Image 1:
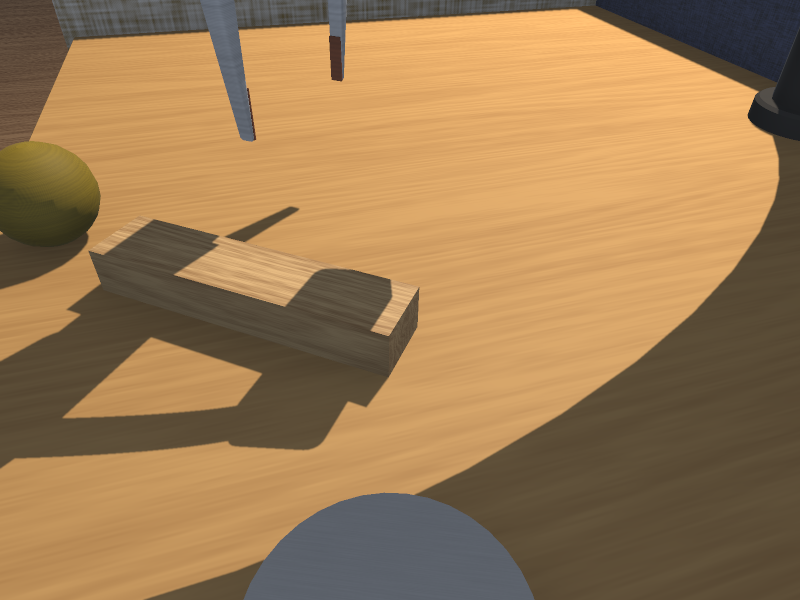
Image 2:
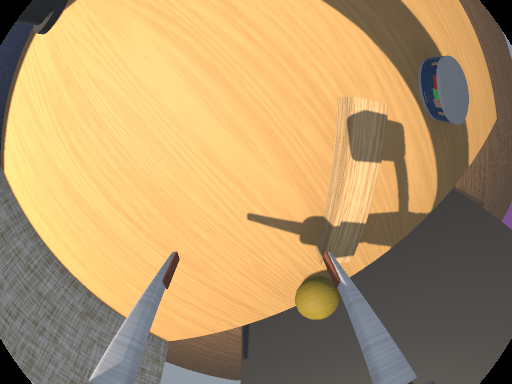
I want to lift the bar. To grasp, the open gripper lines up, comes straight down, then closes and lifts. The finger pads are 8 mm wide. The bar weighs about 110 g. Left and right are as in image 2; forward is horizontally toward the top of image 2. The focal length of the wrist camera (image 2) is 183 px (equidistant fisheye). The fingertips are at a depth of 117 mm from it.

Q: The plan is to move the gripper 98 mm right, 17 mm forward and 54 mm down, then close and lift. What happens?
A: It's held firmly, and lifts cleanly.

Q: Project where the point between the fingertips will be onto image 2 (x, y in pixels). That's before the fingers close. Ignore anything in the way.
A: (351, 197)

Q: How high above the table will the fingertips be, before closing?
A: 20 mm
